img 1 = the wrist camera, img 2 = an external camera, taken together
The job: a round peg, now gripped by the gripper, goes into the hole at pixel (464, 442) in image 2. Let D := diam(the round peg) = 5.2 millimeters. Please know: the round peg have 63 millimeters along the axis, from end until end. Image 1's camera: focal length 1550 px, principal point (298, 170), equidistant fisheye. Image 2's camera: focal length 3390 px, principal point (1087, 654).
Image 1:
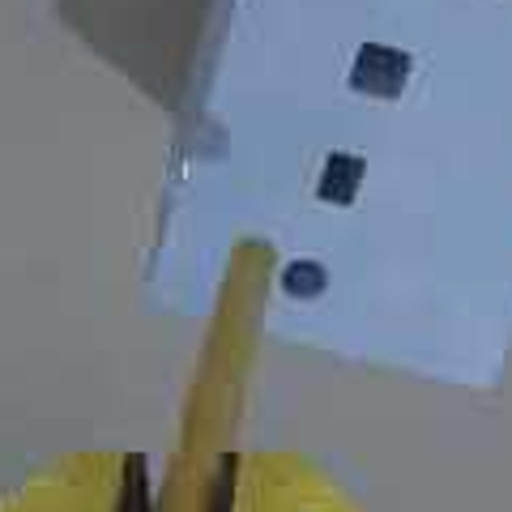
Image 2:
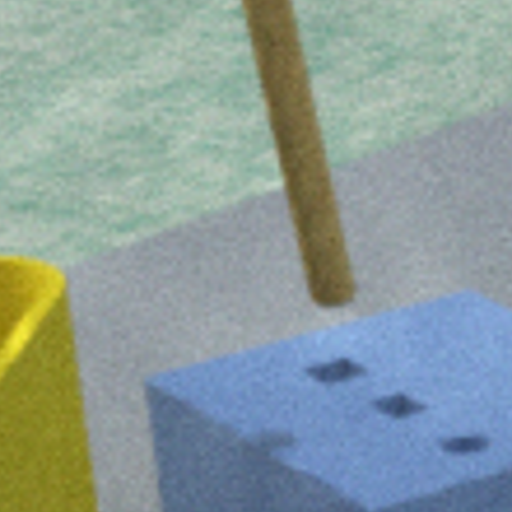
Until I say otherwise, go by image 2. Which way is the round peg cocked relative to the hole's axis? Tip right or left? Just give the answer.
Right
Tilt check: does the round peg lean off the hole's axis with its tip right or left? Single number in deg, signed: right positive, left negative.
6
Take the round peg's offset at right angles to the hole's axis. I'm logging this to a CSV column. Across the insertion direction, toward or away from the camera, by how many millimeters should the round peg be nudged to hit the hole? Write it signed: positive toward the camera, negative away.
4.6
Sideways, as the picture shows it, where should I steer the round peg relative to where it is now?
Further right
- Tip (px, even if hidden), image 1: (254, 255)
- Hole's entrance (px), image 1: (304, 280)
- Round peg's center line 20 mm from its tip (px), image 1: (231, 341)
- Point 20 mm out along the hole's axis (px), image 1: (304, 371)
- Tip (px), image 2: (335, 301)
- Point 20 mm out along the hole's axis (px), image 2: (450, 275)
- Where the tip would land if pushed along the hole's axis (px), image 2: (348, 435)
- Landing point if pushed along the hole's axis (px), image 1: (258, 187)
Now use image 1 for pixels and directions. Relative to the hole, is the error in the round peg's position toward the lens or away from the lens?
Toward the lens
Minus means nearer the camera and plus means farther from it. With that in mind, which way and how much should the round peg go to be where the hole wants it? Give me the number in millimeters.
+12.3 mm
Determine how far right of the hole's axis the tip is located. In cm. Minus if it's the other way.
-0.57
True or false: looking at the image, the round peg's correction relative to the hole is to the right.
True
